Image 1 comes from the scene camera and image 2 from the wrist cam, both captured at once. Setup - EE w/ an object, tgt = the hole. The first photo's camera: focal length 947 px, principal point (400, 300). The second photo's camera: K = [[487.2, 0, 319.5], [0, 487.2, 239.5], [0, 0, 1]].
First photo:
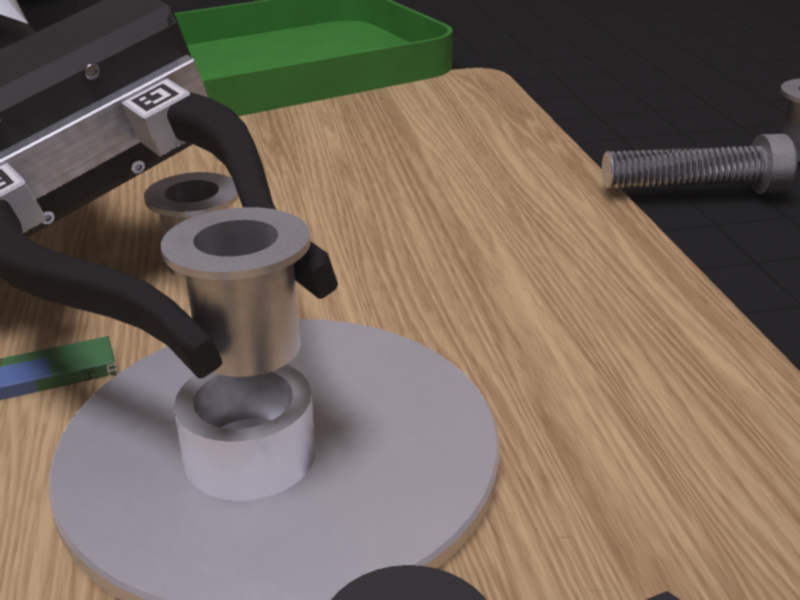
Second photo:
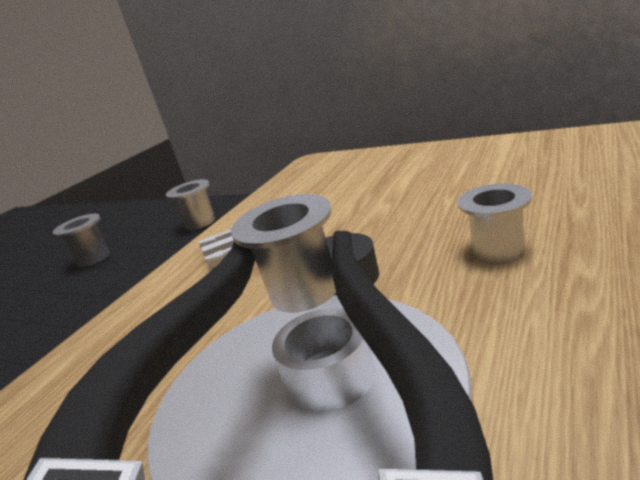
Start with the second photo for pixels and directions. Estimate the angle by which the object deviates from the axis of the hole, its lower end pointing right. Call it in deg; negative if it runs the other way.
1
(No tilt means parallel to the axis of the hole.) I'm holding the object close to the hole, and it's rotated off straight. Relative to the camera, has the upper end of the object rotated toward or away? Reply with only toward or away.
toward
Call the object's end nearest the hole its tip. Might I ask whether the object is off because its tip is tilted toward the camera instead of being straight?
No
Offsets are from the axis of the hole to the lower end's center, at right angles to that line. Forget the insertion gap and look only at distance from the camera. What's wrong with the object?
Too far from the camera.
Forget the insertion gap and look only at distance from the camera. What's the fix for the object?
Move it toward the camera.
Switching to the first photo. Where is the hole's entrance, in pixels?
(243, 397)
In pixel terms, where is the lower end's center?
(249, 347)
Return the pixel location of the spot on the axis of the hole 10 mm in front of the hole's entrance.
(239, 365)
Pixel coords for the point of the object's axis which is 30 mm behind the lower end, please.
(236, 237)
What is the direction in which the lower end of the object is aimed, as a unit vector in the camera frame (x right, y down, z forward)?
[0.02, 0.87, 0.49]
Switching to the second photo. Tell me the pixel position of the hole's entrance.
(318, 336)
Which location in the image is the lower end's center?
(304, 290)
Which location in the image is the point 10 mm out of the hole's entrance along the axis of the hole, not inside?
(311, 314)
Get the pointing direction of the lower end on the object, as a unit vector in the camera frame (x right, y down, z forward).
[0.24, 0.86, 0.45]
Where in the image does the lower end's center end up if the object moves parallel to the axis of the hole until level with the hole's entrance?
(315, 329)
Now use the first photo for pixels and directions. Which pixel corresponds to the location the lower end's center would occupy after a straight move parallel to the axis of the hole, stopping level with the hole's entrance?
(255, 404)
